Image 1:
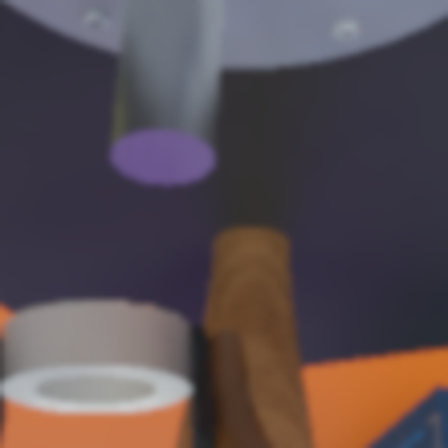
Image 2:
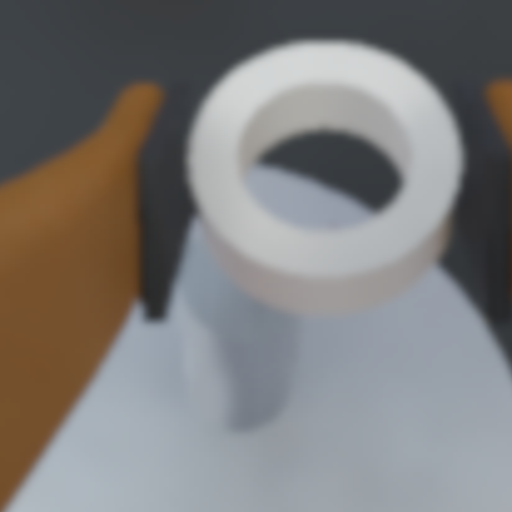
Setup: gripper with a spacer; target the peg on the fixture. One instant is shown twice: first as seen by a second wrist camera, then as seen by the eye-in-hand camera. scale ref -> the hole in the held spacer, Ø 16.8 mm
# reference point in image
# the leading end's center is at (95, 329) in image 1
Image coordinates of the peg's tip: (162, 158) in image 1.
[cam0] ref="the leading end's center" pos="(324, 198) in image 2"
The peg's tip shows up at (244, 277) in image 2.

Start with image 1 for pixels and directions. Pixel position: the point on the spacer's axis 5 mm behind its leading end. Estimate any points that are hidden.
(95, 364)
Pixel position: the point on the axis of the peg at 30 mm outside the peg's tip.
(150, 347)
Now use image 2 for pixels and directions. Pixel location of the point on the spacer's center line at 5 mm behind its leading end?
(324, 173)
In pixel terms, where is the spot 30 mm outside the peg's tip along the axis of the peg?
(250, 170)
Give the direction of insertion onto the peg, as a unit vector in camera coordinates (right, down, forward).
[-0.03, 0.52, 0.86]
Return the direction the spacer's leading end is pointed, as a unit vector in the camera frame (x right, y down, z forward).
[0.04, 0.60, 0.80]
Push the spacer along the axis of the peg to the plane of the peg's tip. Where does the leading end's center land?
(308, 297)
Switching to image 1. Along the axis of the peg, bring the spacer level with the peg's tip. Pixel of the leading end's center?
(110, 147)
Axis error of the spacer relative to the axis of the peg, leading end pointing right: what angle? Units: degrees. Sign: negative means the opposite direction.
-4
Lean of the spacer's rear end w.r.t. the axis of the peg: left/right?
right
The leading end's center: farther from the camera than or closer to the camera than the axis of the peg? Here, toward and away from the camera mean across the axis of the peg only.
closer
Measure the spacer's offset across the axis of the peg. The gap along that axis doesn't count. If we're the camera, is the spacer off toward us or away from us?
toward us
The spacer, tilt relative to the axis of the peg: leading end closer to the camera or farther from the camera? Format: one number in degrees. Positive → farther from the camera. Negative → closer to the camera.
-6
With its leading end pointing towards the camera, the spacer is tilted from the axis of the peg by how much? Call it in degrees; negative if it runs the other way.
6
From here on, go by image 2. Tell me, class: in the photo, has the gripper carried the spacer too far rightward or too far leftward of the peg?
It has carried it too far rightward.
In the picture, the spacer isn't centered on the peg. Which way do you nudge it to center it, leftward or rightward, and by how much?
Leftward, 7.7 mm
